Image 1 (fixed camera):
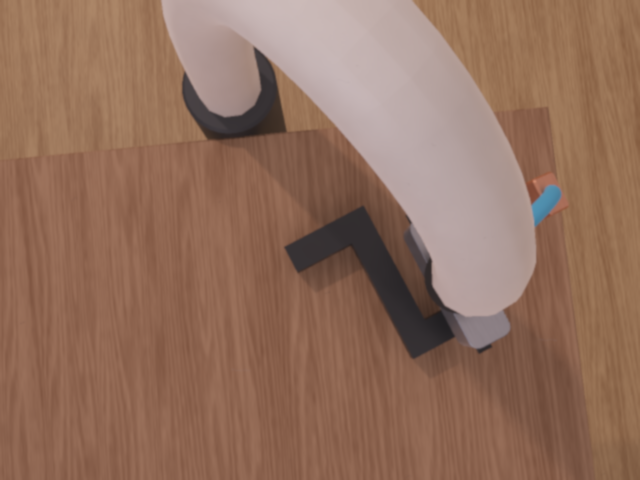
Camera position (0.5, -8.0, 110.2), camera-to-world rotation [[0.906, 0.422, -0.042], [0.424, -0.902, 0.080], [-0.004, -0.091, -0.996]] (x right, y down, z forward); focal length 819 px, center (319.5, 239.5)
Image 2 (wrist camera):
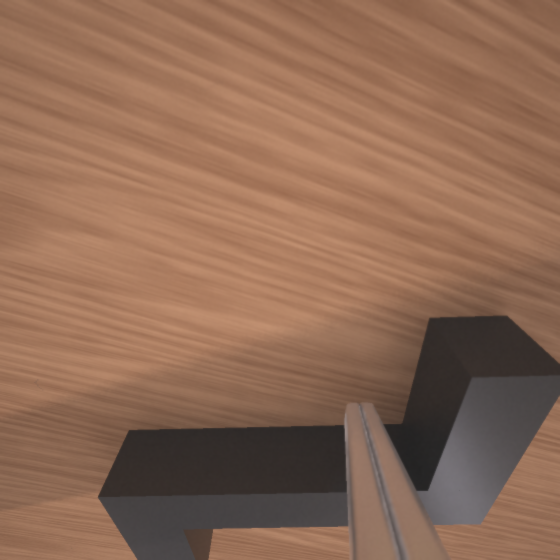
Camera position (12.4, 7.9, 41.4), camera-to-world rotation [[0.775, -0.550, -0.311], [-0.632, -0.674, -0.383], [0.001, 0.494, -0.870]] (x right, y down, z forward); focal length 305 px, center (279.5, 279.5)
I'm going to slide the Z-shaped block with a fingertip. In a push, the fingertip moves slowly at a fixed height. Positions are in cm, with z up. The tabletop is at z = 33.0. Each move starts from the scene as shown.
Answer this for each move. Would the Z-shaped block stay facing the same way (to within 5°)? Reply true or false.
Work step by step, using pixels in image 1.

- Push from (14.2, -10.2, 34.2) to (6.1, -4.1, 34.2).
Center of mass: (387, 282)
Path: (449, 399) to (396, 301)
Looking along the push, its line passes 0.1 cm left of the center of mass.
That leaves almost no lever to turn it.
Answer: true

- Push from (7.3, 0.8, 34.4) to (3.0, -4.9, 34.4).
Center of mass: (387, 282)
Path: (430, 259) to (362, 295)
The line of the push goes through the center of mass.
That leaves almost no lever to turn it.
Answer: true
